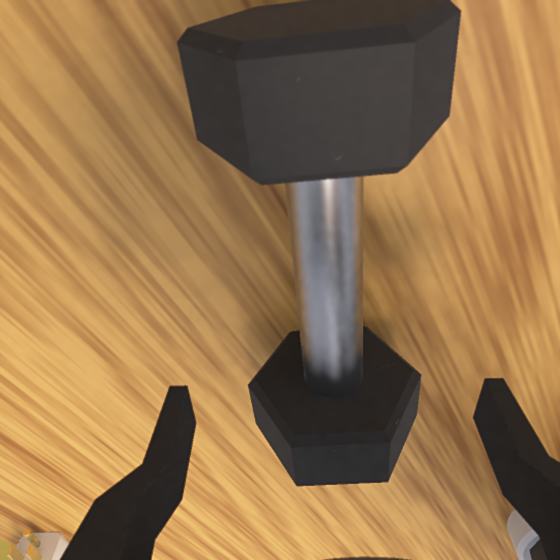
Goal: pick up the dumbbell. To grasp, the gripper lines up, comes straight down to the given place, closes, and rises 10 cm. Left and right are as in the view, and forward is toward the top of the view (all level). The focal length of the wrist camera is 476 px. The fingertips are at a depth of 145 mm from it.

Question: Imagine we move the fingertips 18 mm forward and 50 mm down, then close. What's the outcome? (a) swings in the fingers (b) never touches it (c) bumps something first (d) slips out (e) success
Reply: e

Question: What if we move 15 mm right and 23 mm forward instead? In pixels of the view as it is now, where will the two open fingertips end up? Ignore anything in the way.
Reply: [238, 352] and [555, 344]

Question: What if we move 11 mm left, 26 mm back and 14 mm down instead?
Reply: [176, 421] and [416, 416]

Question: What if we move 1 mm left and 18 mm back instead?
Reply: [195, 440] and [462, 434]
